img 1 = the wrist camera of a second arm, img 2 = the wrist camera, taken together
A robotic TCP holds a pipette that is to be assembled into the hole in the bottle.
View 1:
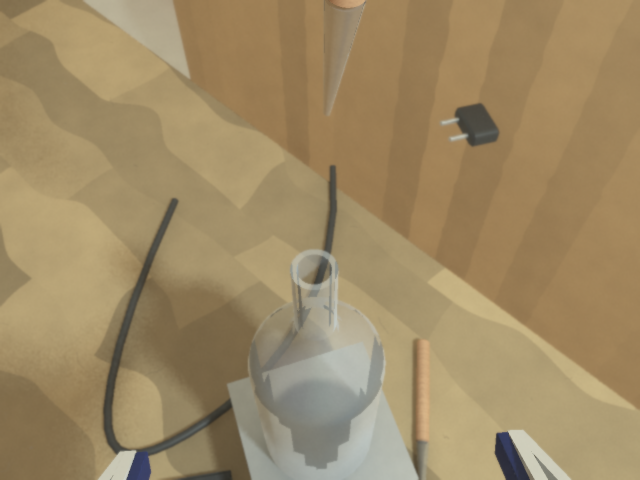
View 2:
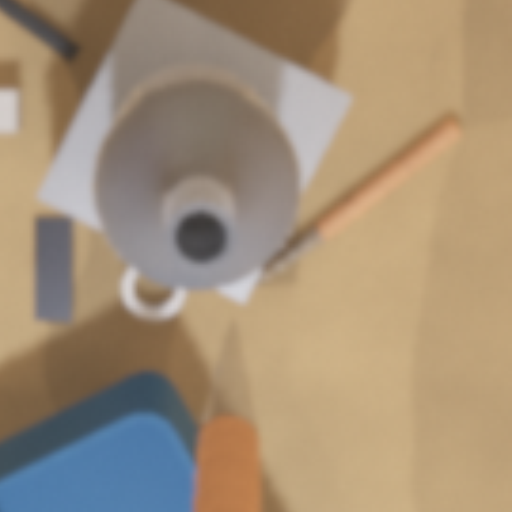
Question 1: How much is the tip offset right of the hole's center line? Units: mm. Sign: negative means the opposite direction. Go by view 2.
+4.1
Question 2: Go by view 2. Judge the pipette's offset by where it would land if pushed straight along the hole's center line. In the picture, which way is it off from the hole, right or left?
right
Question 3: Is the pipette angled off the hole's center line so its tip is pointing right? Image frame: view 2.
yes
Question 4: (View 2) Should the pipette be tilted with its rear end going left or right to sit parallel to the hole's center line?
right
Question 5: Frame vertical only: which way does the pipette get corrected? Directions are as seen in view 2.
Toward the top
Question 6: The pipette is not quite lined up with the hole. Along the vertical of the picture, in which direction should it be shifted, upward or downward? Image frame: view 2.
Upward
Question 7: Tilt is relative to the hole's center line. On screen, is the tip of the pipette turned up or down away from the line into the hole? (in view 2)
up
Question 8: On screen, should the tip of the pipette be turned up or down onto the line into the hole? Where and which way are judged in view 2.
down
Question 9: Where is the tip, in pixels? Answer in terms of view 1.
(326, 113)
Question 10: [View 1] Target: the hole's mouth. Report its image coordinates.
(314, 269)
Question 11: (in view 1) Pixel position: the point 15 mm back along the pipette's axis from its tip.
(333, 69)
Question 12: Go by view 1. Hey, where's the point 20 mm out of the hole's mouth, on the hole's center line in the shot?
(313, 232)
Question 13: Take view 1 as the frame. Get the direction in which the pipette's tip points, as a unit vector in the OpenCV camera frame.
[-0.09, 0.43, 0.90]
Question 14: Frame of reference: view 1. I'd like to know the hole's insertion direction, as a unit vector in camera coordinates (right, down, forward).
[0.01, 0.57, 0.82]
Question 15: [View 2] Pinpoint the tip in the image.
(233, 324)
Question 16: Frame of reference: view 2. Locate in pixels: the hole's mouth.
(200, 237)
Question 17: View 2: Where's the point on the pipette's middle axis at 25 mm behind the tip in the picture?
(230, 402)
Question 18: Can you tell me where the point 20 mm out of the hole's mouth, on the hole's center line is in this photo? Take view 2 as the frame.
(202, 257)
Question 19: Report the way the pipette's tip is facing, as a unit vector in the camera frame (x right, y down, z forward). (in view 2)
[0.03, -0.38, 0.93]
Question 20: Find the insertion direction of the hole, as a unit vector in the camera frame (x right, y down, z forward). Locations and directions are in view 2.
[-0.02, -0.20, 0.98]
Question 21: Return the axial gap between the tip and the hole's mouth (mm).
64.2
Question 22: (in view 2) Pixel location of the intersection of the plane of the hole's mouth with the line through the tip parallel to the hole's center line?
(220, 243)
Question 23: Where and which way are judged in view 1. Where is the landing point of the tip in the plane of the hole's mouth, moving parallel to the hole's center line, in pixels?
(326, 263)
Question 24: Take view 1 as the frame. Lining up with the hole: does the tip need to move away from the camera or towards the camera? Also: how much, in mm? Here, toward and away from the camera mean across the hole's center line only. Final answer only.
2.0 mm towards
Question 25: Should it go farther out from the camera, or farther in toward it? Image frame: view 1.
Farther in toward the camera, 2.0 mm.
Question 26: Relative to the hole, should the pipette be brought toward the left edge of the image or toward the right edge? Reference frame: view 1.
It should be brought toward the left edge.
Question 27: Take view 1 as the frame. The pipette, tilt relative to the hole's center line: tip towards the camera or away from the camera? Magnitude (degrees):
9.5 degrees away
